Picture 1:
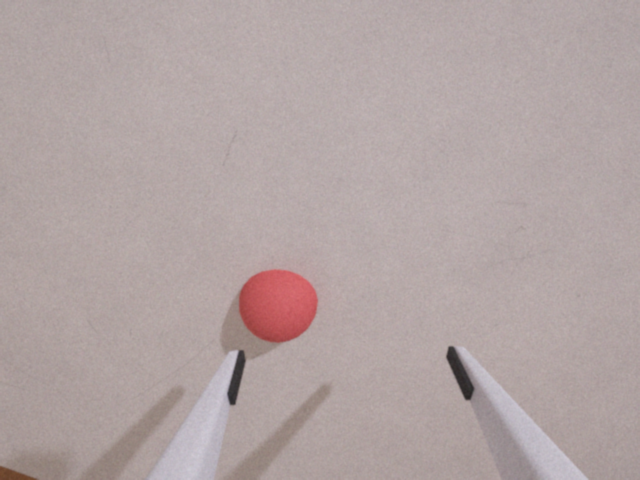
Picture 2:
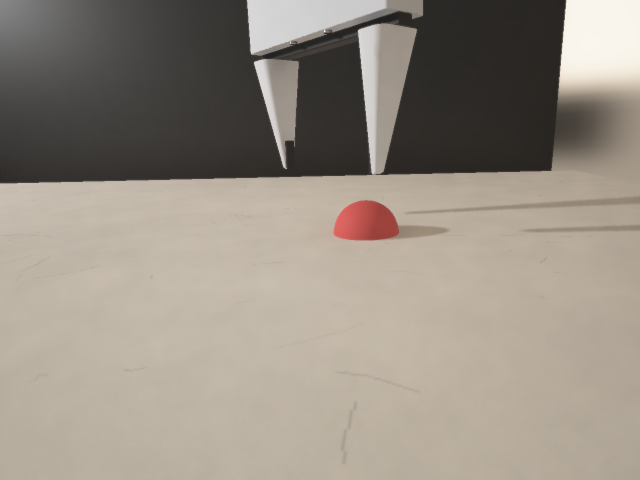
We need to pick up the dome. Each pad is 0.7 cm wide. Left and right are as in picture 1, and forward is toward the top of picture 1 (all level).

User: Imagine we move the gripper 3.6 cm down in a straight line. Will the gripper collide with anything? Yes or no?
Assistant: Yes
